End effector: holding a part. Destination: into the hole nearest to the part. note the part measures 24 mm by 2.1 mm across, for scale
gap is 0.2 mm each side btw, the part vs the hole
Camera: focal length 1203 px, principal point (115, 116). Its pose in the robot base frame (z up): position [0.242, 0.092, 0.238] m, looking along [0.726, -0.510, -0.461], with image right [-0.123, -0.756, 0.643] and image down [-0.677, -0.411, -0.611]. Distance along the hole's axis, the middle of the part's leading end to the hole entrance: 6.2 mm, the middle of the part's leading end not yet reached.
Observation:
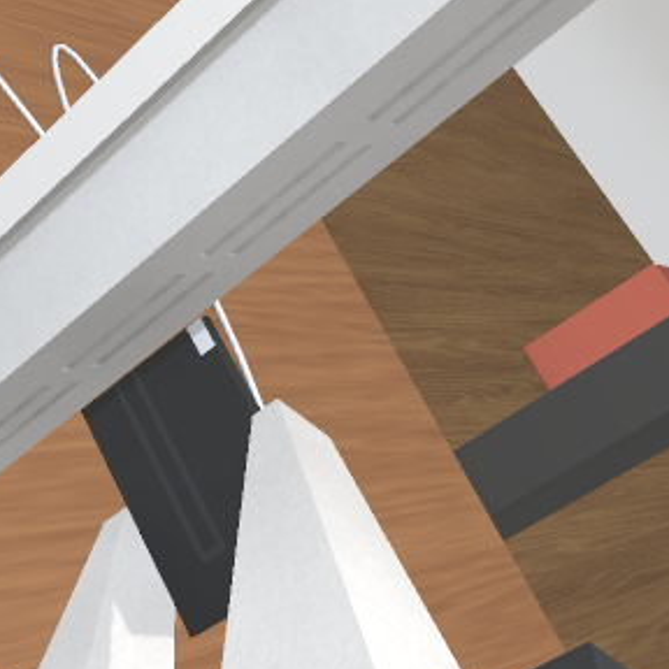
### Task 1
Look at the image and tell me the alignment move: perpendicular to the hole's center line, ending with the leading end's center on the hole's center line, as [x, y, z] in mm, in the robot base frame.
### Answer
[0.1, -0.1, 0.0]
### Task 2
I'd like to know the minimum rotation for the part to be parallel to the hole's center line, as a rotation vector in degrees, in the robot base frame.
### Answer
[0, 0, 0]
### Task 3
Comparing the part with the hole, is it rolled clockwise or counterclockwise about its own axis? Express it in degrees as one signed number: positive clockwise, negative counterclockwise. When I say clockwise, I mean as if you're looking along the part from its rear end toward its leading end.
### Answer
0
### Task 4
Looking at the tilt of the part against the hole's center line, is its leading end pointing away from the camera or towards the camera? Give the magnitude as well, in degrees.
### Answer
0°
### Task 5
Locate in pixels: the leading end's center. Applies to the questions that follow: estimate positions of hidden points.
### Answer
(142, 363)
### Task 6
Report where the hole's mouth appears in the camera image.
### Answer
(122, 323)
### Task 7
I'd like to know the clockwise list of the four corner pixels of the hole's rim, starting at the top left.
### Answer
(60, 371), (177, 274), (188, 273), (71, 369)
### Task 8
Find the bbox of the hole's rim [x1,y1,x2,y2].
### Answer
[60, 273, 188, 371]
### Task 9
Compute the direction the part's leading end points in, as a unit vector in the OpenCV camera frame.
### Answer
[-0.44, -0.79, 0.42]
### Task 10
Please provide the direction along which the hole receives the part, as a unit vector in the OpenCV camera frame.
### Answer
[-0.44, -0.79, 0.43]
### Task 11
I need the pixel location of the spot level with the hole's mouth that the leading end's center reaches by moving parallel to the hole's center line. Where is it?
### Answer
(121, 323)
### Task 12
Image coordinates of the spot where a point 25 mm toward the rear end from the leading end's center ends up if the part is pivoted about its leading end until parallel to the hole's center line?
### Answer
(234, 541)
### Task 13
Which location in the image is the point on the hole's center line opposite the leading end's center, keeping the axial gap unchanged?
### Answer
(143, 363)
